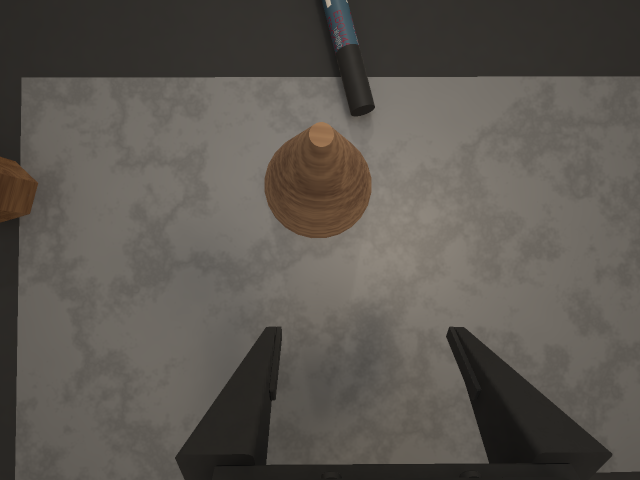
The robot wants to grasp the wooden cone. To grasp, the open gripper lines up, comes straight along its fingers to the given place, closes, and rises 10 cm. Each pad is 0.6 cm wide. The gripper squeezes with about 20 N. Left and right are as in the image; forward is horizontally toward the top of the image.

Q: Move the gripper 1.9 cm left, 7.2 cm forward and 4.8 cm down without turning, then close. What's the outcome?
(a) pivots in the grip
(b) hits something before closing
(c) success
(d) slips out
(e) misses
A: c

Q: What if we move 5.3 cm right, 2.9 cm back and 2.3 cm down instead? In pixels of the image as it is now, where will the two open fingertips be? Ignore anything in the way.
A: (397, 380) and (538, 380)

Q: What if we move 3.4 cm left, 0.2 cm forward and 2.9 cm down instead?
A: (219, 313) and (357, 313)

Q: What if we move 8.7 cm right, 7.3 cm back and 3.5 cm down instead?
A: (455, 455) and (587, 454)

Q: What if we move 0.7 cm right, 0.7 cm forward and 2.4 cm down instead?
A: (301, 303) and (442, 304)
